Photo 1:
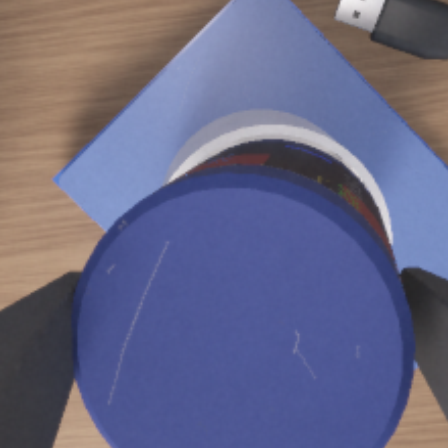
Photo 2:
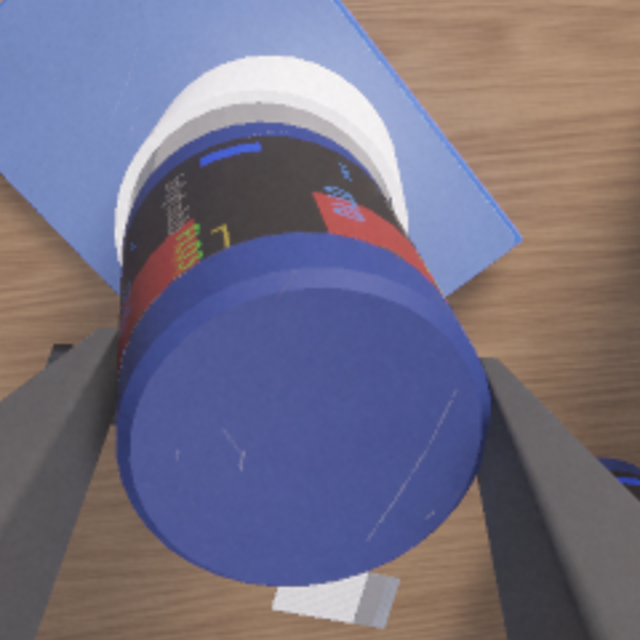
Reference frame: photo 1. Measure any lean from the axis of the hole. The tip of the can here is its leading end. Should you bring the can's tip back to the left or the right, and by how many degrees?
The left, 8.3°
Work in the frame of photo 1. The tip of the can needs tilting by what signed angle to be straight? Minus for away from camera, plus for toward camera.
+5.8°
